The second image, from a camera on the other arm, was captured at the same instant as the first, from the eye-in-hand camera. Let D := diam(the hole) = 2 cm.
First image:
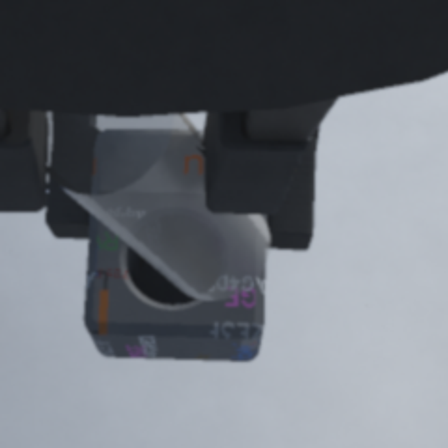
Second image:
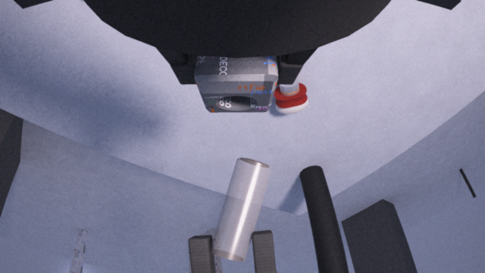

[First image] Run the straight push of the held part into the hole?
No. Swing the held part's rear end 17° right and 2° towards the camera, pivoting on its tip. Shift the held part 8.5 mm left and 9.0 mm away from the camera. Then guide it straight in.
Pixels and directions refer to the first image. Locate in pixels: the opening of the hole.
(173, 257)
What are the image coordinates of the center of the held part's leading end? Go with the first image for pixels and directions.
(218, 249)
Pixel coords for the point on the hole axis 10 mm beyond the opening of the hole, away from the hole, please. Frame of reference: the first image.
(171, 241)
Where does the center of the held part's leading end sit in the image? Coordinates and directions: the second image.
(254, 162)
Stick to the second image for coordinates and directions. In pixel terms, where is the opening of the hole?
(236, 103)
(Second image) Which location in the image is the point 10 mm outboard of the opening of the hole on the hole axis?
(236, 121)
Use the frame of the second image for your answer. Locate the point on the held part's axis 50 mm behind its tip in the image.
(227, 253)
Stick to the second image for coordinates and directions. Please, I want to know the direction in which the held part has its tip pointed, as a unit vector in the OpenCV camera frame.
[0.28, -0.93, 0.23]
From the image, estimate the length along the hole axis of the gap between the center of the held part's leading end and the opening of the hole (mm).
30.1 mm
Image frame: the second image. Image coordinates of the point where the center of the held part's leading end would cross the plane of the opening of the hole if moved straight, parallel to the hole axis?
(253, 108)
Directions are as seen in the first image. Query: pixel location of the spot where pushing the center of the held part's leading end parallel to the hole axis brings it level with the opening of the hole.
(218, 296)
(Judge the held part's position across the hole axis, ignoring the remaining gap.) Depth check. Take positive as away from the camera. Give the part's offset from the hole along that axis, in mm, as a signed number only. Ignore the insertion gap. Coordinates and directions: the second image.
+8.1
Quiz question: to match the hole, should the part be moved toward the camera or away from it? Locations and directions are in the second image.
Toward it
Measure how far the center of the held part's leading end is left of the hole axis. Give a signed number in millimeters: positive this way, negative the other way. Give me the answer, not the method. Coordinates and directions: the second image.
-9.3
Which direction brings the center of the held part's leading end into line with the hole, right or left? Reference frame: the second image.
left
